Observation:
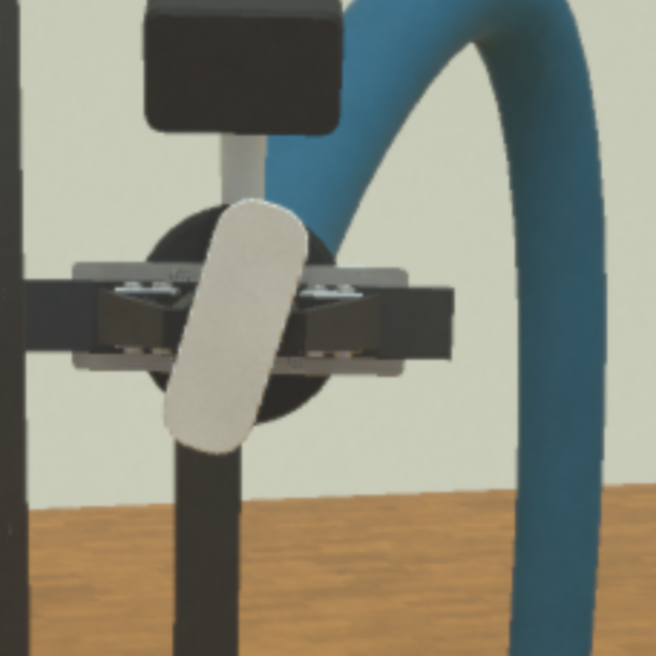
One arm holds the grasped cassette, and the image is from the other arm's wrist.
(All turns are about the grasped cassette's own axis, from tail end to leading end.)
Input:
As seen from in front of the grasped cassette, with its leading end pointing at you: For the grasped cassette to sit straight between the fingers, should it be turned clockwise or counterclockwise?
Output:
counterclockwise
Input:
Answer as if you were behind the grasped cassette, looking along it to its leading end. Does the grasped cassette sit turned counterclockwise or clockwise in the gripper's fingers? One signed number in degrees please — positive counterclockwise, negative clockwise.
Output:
16.6
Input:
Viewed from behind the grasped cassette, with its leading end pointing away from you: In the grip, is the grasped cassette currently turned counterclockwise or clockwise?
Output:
counterclockwise
